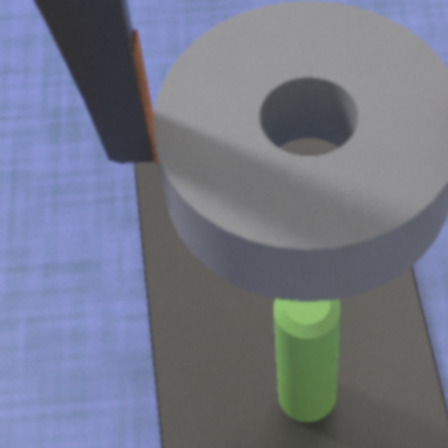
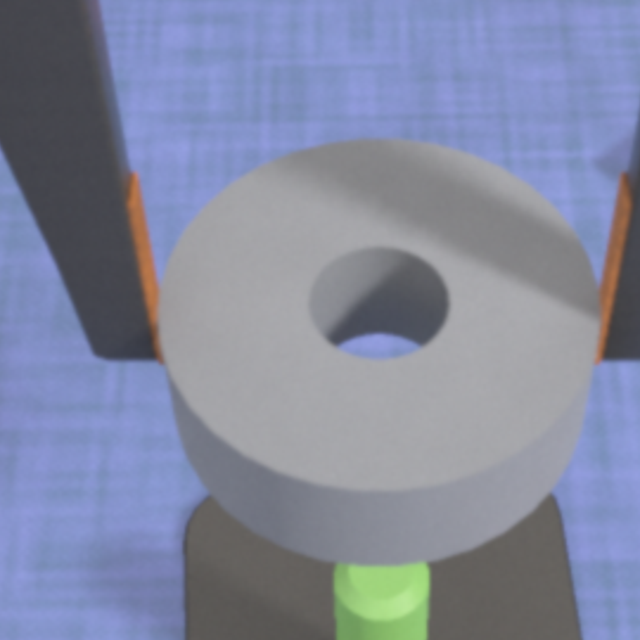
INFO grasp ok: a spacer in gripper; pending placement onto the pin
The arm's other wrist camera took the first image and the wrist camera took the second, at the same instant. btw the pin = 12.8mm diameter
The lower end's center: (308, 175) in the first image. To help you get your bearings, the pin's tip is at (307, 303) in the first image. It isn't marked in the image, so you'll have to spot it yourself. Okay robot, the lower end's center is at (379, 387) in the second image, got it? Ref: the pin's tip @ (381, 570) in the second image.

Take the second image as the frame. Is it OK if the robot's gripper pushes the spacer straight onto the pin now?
Yes. It's lined up and straight, so guide it straight on.

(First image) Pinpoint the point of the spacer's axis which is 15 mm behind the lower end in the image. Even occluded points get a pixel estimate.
(308, 117)

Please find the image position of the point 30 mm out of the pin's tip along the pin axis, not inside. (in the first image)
(306, 218)

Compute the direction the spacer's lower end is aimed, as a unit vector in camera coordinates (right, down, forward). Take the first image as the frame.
[0.00, 0.54, 0.84]

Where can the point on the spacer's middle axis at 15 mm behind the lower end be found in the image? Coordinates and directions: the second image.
(379, 304)

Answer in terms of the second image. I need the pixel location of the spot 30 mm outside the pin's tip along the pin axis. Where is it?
(382, 448)

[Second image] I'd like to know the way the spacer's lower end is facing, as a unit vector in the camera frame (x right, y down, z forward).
[0.00, 0.54, 0.84]

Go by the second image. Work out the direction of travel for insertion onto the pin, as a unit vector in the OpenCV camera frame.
[0.00, 0.54, 0.84]

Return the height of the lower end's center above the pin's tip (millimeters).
42.6 mm

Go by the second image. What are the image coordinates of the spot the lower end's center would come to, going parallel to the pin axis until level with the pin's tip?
(379, 570)

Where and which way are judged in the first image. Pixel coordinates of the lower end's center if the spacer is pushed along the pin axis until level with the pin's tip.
(308, 302)

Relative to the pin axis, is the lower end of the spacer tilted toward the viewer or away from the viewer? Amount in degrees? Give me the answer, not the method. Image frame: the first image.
0°
